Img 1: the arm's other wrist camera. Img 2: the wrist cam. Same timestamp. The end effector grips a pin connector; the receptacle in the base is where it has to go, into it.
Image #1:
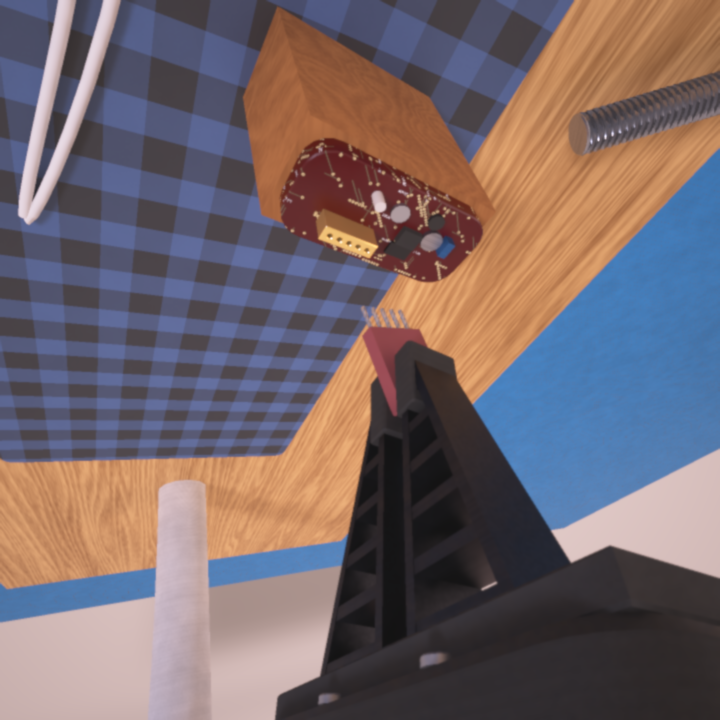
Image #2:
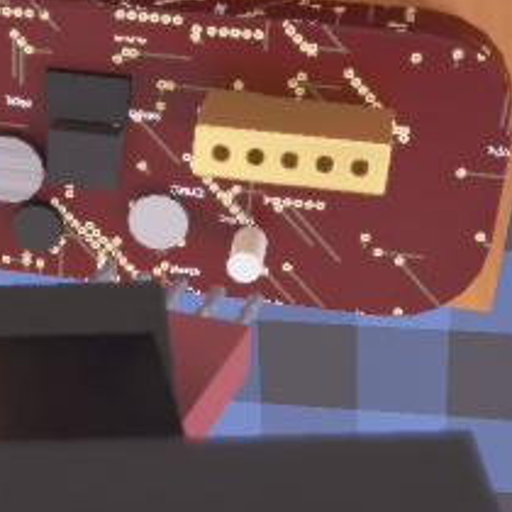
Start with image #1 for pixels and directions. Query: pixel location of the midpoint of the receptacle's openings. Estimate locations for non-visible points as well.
(348, 243)
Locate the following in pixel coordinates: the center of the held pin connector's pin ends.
(381, 309)
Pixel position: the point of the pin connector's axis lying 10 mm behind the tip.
(393, 336)
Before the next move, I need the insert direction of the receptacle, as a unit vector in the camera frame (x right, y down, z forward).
[-0.16, -0.79, 0.59]
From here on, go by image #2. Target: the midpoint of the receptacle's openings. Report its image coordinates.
(289, 161)
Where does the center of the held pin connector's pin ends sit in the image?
(181, 284)
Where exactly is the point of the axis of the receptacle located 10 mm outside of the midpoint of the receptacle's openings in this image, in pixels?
(280, 206)
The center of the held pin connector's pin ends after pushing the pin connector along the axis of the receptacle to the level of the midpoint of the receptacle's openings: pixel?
(218, 155)
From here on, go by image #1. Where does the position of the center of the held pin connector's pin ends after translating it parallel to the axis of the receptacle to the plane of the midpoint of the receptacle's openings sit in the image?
(367, 250)
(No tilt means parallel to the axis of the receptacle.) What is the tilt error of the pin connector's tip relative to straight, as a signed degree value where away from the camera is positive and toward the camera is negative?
-10°
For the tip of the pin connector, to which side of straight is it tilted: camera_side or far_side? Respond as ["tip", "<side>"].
["tip", "camera_side"]
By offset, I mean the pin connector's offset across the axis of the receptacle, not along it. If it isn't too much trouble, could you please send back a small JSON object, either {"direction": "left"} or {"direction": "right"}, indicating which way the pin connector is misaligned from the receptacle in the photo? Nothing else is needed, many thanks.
{"direction": "right"}
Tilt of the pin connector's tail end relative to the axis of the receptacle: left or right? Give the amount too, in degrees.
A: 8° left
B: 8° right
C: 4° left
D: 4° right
B
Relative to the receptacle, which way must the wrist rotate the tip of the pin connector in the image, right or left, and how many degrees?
Right, 8 degrees
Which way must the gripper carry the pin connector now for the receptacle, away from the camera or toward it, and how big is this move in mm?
Toward the camera, 5 mm.
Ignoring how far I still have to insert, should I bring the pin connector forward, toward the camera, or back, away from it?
I should bring it forward.
